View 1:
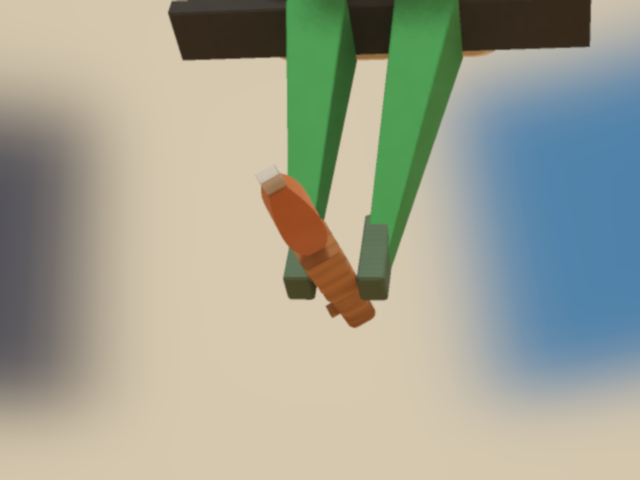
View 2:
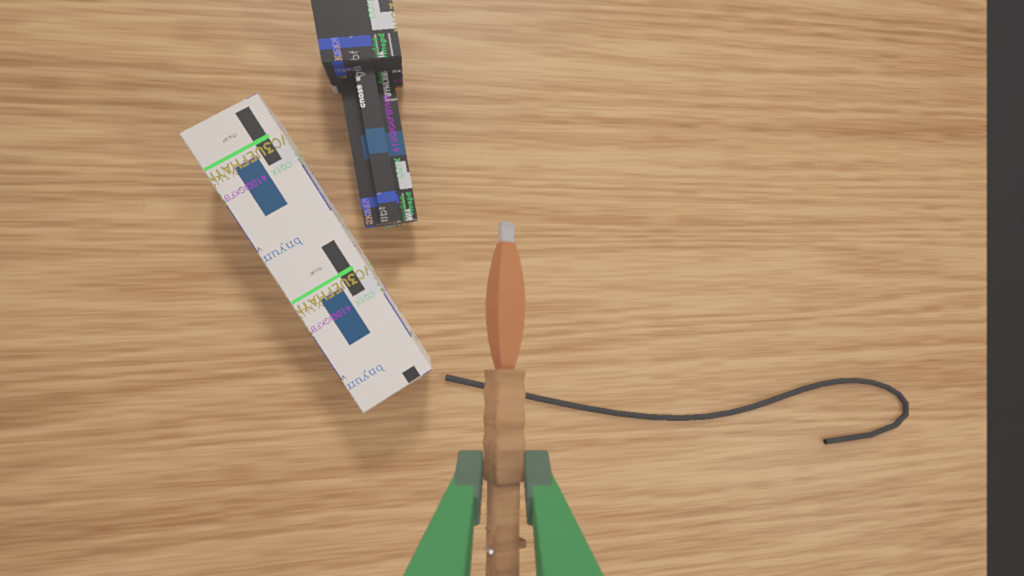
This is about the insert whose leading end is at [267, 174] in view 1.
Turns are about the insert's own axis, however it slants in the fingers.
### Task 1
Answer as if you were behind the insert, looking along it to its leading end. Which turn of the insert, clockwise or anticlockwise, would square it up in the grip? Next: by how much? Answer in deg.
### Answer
31 degrees anticlockwise
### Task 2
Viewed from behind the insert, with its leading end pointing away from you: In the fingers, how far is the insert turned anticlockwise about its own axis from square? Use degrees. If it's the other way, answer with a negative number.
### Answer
-31
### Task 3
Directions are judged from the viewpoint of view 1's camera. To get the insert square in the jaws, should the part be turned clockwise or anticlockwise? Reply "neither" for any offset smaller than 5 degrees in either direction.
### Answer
Clockwise
